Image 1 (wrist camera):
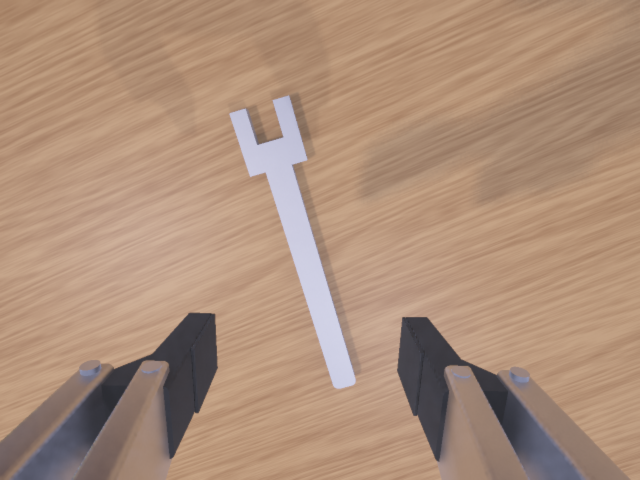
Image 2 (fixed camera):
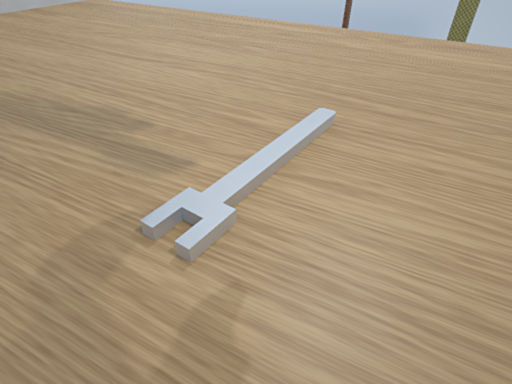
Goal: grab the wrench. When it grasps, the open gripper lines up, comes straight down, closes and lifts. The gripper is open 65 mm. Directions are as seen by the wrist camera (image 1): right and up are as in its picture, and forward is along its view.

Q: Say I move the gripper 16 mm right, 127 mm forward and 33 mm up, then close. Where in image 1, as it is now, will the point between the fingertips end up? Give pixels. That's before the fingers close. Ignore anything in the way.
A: (337, 245)

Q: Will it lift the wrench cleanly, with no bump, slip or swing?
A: No

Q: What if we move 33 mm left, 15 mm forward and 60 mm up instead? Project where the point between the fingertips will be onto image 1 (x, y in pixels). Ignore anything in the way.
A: (226, 181)

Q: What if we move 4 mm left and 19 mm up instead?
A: (298, 289)

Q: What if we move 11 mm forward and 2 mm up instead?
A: (309, 329)

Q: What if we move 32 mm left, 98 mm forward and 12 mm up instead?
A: (262, 278)
